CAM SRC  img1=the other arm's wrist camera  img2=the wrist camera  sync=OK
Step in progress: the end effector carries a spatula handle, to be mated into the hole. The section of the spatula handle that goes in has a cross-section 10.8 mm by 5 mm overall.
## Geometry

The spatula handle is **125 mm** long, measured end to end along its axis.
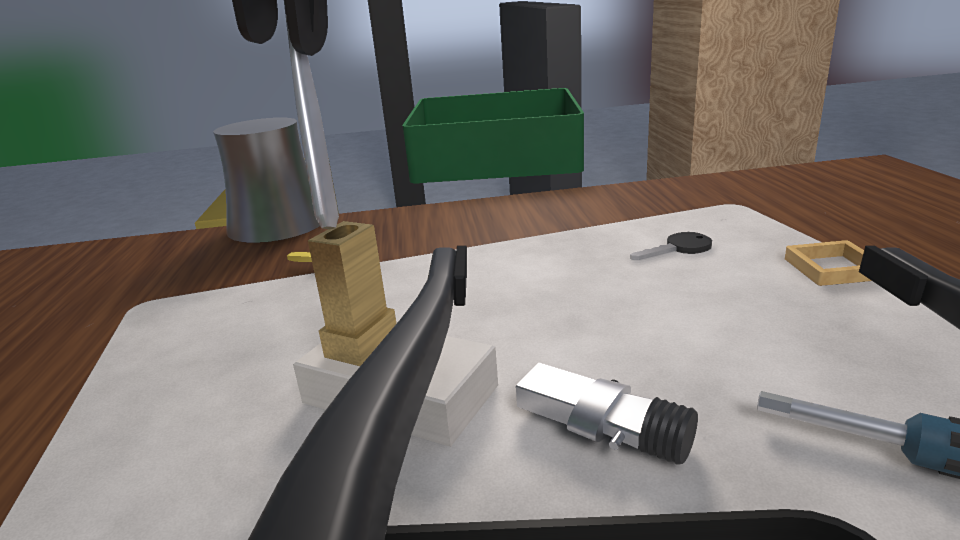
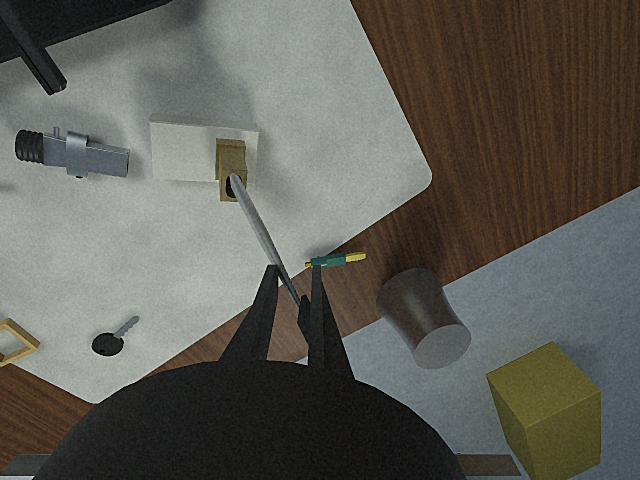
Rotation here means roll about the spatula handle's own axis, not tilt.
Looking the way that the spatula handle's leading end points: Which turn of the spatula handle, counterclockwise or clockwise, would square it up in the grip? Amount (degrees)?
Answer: Counterclockwise, 7 degrees
